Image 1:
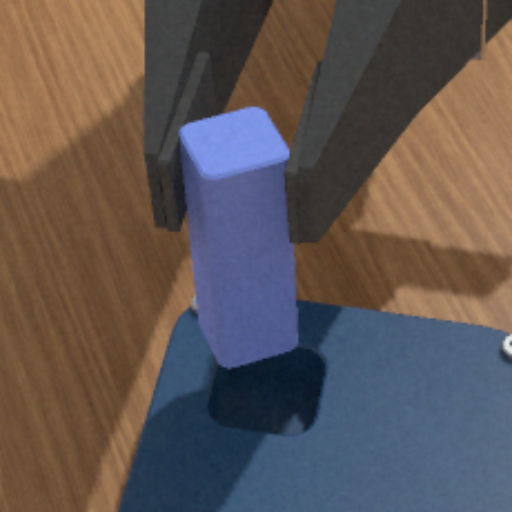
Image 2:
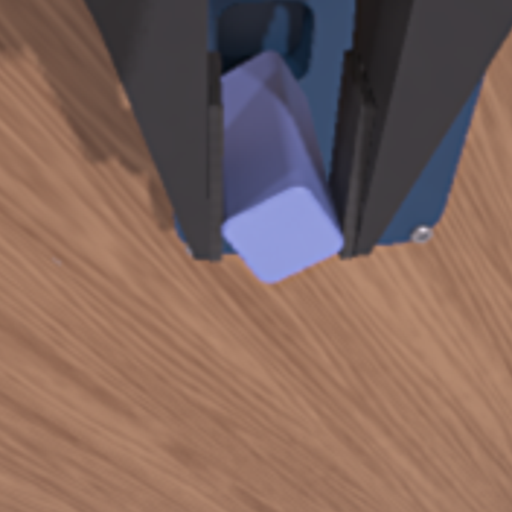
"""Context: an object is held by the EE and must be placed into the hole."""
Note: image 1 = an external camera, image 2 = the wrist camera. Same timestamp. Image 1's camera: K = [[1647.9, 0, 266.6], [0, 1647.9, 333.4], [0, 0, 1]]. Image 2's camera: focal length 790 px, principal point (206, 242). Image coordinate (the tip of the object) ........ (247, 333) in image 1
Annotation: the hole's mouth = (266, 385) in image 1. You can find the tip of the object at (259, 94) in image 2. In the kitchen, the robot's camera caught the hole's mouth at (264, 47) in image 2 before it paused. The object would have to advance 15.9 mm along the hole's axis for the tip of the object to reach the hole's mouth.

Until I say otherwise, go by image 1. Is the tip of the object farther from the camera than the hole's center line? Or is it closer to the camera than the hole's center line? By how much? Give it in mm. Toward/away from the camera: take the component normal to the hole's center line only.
farther, 0.4 mm
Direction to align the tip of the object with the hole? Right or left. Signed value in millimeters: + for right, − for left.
+3.0
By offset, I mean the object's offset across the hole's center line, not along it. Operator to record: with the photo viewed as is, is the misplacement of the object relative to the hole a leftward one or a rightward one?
Leftward
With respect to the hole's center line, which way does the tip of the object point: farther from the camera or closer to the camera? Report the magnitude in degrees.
closer, 7.0 degrees
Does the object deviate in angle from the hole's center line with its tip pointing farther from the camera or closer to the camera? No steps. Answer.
closer
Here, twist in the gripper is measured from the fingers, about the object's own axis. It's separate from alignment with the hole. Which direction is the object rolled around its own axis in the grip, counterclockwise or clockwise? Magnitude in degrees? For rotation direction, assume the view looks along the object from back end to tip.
counterclockwise, 32.0 degrees
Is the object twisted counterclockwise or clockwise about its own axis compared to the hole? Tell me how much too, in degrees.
counterclockwise, 31.9 degrees
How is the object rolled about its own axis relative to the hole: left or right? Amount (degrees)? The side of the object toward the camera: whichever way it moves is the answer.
right, 31.9 degrees
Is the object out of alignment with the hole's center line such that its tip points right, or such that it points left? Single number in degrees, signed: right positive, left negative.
+0.6
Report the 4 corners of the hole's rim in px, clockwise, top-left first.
(225, 334), (330, 349), (310, 437), (201, 421)
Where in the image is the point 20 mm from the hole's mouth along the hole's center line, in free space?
(263, 320)
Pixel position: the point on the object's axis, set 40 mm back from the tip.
(235, 163)
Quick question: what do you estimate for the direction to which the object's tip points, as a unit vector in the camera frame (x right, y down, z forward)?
[0.04, 0.70, 0.71]
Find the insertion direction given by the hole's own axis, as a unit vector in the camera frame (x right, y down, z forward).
[0.03, 0.61, 0.79]
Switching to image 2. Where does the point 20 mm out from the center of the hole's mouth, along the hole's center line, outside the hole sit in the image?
(277, 104)
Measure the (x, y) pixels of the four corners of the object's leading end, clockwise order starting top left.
(210, 85), (272, 48), (307, 103), (247, 136)
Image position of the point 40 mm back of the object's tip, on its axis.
(280, 219)
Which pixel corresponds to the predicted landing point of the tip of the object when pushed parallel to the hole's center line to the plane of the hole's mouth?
(250, 49)
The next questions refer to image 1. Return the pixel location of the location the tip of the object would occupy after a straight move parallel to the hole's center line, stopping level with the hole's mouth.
(251, 384)
